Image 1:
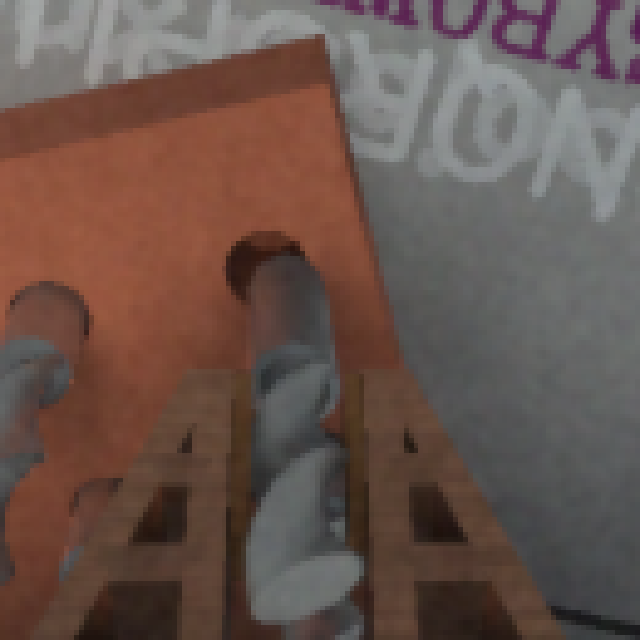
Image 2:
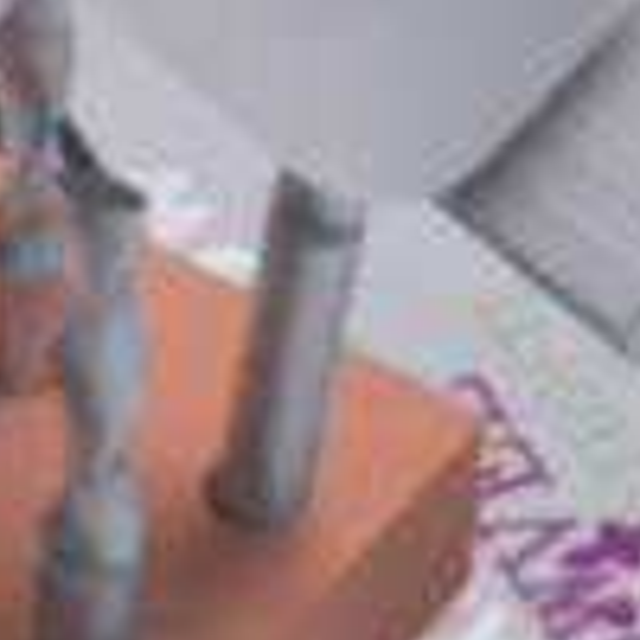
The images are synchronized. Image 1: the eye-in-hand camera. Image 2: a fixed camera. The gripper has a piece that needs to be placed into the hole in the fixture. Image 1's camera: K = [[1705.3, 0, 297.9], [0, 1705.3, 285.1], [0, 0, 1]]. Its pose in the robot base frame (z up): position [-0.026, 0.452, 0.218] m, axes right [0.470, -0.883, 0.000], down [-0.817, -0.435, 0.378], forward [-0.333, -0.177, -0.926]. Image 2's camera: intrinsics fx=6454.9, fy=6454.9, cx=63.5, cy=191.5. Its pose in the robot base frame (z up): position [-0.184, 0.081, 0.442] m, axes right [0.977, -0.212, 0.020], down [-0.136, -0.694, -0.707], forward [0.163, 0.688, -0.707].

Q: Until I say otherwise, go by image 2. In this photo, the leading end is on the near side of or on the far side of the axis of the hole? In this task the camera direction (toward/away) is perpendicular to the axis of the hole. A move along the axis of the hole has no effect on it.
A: near side
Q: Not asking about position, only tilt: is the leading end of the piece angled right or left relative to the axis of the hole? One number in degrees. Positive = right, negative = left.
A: -6
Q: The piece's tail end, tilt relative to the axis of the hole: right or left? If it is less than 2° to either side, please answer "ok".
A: right
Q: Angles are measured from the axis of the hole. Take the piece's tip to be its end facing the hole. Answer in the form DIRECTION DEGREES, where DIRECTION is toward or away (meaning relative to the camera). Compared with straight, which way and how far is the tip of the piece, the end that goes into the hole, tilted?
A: toward 4
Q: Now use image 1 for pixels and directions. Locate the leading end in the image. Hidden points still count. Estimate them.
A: [287, 289]
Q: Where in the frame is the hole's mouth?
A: [267, 270]
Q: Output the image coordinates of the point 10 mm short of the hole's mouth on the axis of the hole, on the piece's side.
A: [265, 307]
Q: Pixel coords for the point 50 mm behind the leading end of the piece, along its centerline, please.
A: [299, 466]
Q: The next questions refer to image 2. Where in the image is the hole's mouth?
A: [255, 487]
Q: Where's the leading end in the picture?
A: [259, 498]
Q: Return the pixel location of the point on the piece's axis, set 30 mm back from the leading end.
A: [315, 226]
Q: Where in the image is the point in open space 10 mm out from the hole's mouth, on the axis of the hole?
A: [260, 404]
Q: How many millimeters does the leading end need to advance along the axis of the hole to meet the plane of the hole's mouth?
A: 1.6 mm
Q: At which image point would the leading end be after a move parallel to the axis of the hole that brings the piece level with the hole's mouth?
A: [258, 511]
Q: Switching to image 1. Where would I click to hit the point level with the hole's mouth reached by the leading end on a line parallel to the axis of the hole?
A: [287, 283]
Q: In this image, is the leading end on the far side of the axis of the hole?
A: yes
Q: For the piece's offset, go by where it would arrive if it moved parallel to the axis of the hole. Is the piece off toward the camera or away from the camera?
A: away from the camera
